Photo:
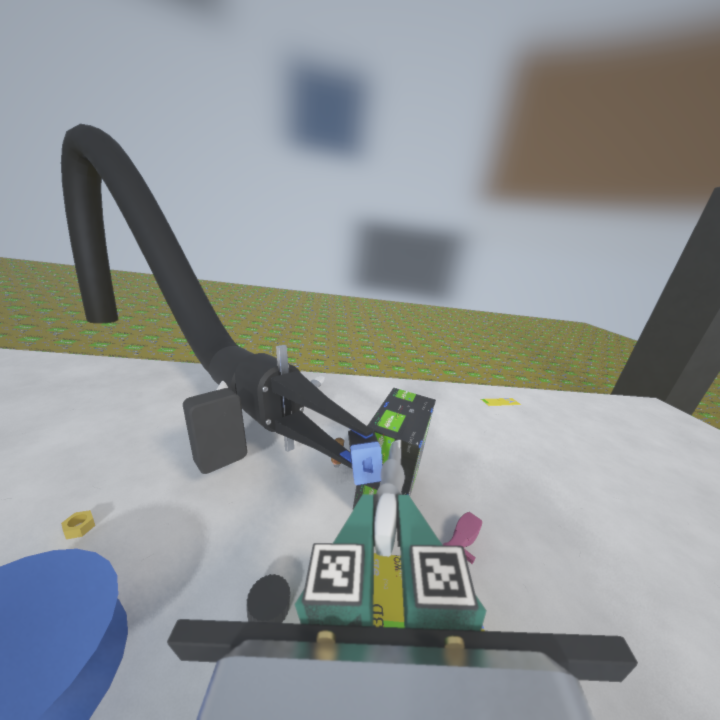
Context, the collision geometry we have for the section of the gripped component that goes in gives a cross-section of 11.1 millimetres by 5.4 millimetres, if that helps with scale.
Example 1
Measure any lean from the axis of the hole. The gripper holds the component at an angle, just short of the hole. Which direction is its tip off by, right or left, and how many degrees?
Right, 16 degrees

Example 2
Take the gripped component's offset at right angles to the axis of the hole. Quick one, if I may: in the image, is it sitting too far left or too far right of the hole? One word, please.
right

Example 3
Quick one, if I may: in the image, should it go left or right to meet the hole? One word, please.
left

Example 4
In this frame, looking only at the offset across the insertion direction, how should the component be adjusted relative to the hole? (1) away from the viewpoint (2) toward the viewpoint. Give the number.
1

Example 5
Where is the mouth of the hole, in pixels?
(367, 465)

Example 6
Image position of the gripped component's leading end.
(396, 447)

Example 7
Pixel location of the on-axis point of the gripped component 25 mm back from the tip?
(393, 470)

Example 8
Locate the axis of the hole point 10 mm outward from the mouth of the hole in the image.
(369, 474)

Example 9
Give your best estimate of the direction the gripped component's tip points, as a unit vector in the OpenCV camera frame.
[0.18, -0.19, 0.97]

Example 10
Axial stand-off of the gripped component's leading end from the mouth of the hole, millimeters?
11.0 mm

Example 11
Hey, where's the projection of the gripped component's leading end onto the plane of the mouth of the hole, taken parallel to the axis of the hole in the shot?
(392, 439)

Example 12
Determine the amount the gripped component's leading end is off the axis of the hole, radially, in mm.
23.6
